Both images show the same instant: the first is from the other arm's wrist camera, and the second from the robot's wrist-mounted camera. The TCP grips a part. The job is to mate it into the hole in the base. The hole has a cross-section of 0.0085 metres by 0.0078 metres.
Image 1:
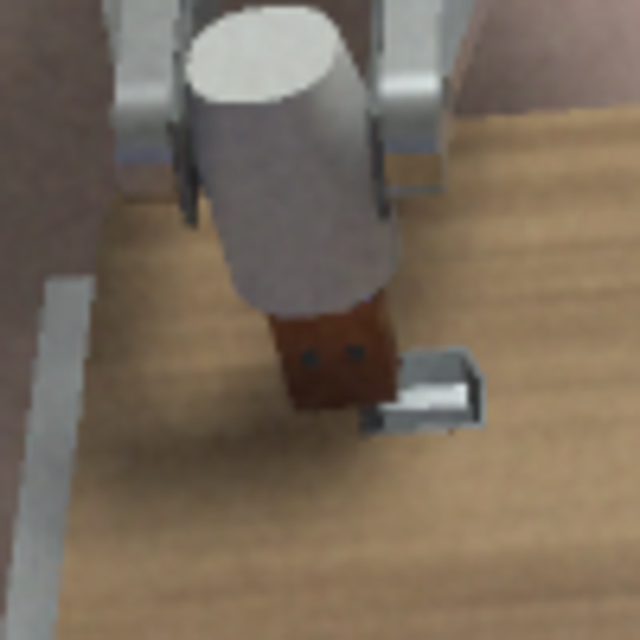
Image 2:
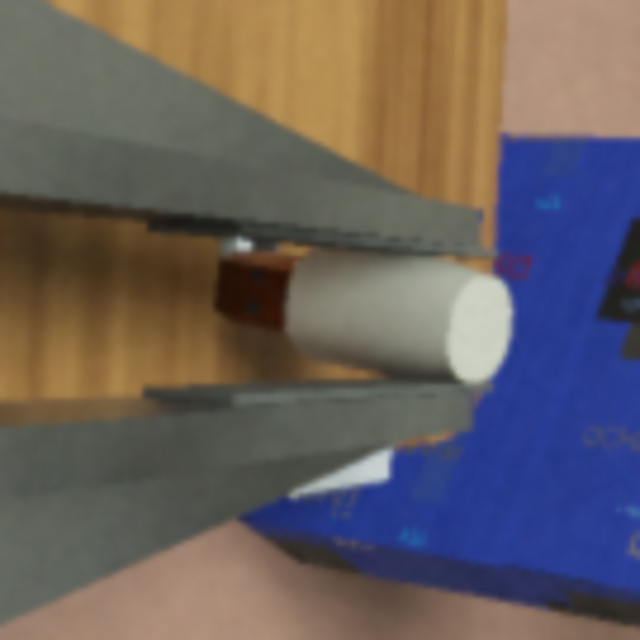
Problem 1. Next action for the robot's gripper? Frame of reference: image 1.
Swing the part's tail end 4 deg right, pivoting on its tip. Move the part 5 mm right and 2 mm to the near side. Then slide it straight in.
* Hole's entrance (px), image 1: (422, 390)
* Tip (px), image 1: (350, 376)
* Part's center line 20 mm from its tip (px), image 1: (296, 180)
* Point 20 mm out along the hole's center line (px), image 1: (392, 194)
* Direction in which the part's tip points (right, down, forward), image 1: [0.11, 0.73, 0.67]
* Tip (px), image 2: (239, 285)
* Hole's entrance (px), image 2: (250, 235)
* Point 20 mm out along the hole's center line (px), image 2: (398, 245)
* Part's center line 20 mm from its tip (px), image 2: (385, 311)
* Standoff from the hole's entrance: 0 mm
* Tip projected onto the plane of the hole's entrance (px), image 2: (236, 285)
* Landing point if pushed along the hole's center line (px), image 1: (350, 379)
